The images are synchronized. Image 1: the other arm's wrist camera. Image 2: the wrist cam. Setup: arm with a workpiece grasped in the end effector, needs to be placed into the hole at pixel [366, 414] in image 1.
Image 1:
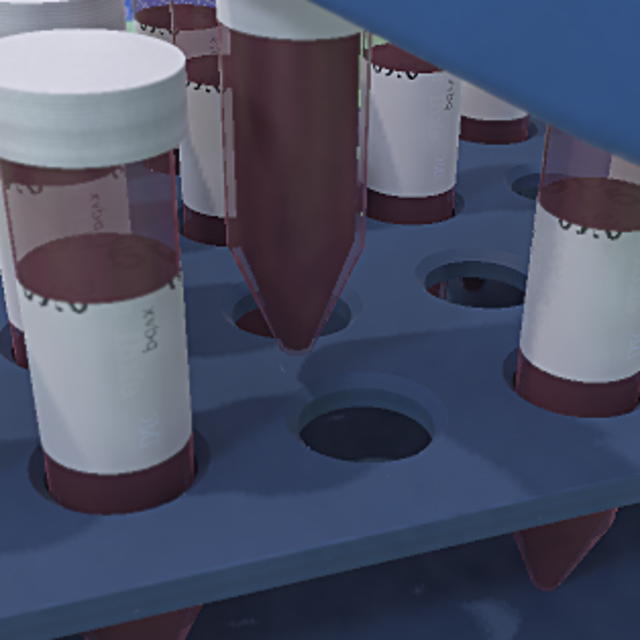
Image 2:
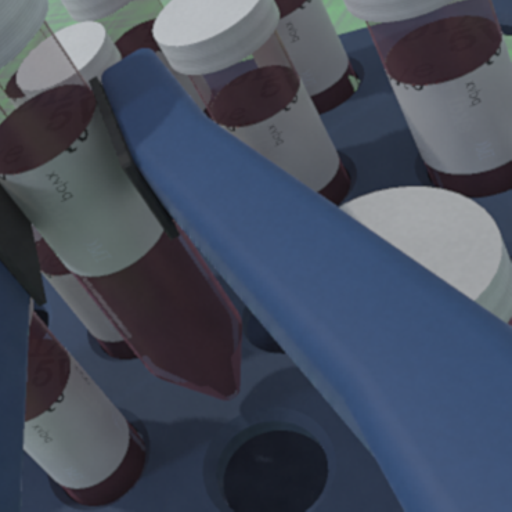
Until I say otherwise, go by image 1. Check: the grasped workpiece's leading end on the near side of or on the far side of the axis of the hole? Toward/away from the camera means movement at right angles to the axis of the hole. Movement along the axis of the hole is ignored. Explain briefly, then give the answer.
Image 1: bottom at x=296, y=347, hole at x=366, y=414
Image 2: bottom at x=227, y=389, hole at x=266, y=464
Let g be the gap along the axis, d the offset away from image 1's camera, and s the offset to the right in image 1
s ≈ -11.3 mm
In image 1 it looks 10.3 mm out along the axis: 0.83 g + 0.55 d + 0.02 s = 10.3
In image 2 it looks 2.8 mm across the axis (right is positive): 0.86 d + 0.51 s = 2.8
Solving: g = 6.1 mm, d = 10.0 mm
So: far side
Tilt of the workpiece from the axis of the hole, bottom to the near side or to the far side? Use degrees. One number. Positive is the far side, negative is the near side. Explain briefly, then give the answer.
If it were straight, the workpiece would be seen about 60° from end-on
It's seen about 60° from end-on
Its back end leans 60 - 60 = 0°
So: 0
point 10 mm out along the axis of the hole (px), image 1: x=368, y=359
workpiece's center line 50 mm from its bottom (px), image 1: x=295, y=30
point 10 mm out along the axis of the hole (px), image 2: x=246, y=437
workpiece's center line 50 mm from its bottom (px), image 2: x=116, y=236
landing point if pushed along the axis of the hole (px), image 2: x=239, y=405
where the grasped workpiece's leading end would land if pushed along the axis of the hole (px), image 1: x=296, y=379
